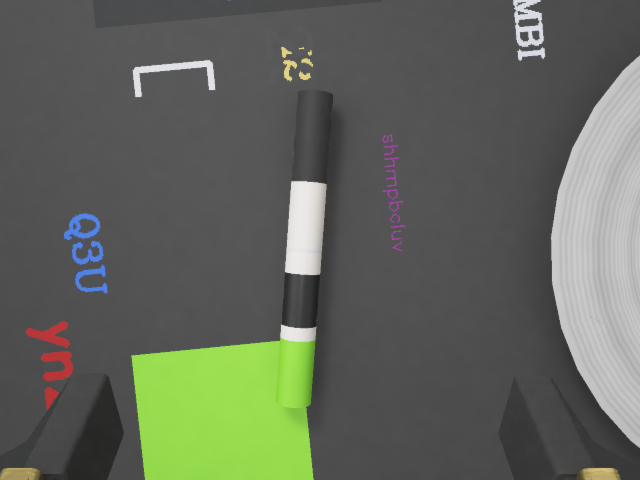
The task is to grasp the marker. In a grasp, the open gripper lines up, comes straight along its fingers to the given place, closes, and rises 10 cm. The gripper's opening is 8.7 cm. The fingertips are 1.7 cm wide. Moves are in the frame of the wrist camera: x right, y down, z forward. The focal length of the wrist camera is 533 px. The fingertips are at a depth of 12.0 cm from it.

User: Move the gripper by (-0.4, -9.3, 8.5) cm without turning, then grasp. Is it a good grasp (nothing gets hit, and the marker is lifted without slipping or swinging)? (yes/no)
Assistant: no

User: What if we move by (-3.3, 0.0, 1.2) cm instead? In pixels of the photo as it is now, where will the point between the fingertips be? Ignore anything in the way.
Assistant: (178, 389)
